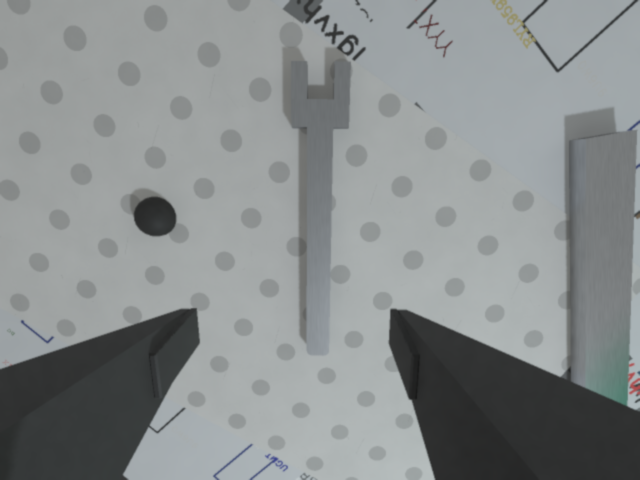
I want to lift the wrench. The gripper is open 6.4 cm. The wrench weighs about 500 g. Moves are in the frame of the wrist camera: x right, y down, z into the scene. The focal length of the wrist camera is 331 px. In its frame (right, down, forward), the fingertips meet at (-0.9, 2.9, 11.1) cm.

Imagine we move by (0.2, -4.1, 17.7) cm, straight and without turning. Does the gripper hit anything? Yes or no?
Yes

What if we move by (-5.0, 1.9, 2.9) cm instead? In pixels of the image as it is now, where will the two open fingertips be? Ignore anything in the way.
(107, 351) and (256, 352)

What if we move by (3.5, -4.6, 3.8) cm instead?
(307, 202) and (449, 202)

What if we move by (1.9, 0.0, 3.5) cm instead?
(271, 304) and (416, 305)

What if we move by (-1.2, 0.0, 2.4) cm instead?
(192, 310) and (348, 310)

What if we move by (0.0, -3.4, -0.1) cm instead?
(198, 223) and (389, 223)

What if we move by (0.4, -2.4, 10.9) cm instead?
(264, 246) and (360, 246)

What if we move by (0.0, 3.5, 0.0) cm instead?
(199, 429) and (389, 430)

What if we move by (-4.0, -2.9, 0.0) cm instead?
(80, 240) and (269, 241)
